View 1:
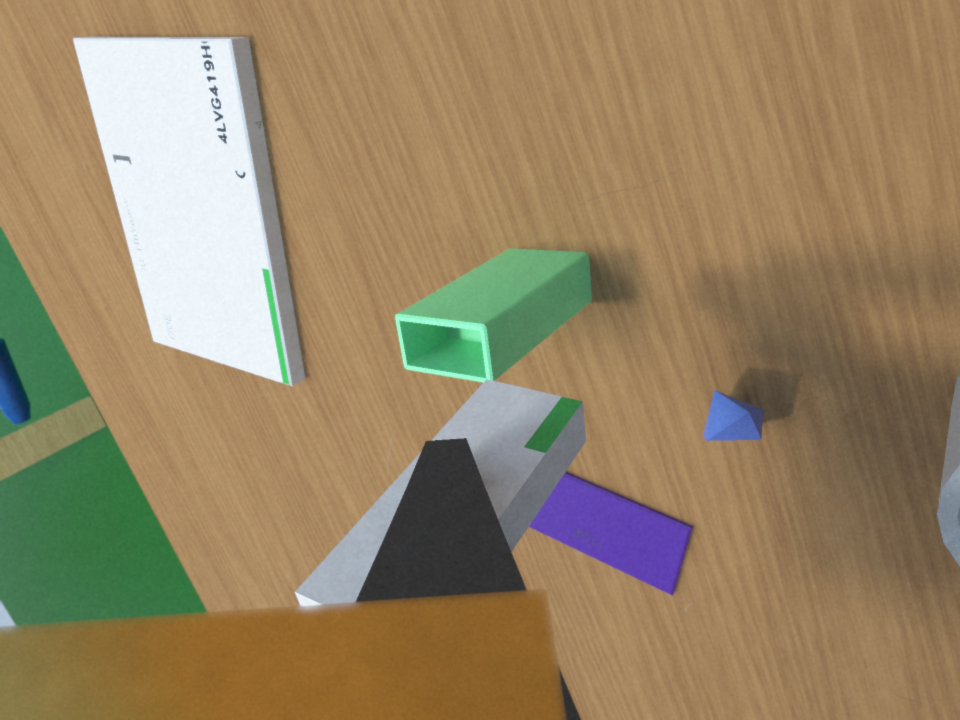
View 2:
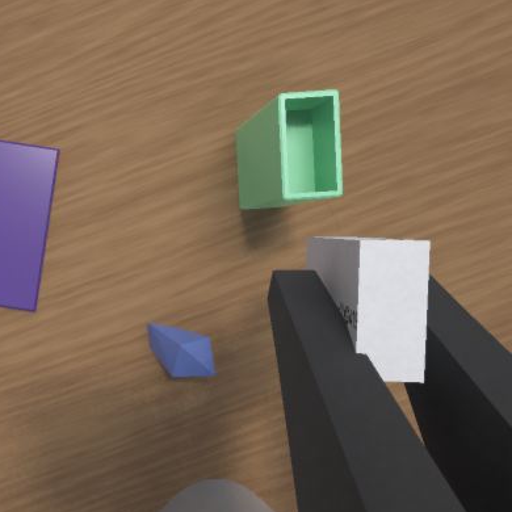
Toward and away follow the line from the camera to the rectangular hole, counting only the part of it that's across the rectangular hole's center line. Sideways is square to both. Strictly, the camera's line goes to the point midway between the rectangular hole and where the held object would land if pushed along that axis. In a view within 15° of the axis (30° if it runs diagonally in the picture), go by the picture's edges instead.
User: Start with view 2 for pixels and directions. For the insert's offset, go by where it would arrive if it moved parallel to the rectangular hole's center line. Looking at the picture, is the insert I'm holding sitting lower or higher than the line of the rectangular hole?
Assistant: lower
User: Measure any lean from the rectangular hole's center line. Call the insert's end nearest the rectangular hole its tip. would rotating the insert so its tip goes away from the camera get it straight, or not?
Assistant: no
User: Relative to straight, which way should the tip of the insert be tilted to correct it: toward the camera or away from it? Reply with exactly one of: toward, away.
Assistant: toward
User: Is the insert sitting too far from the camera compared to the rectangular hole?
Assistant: No
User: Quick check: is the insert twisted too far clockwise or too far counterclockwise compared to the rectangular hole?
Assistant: clockwise
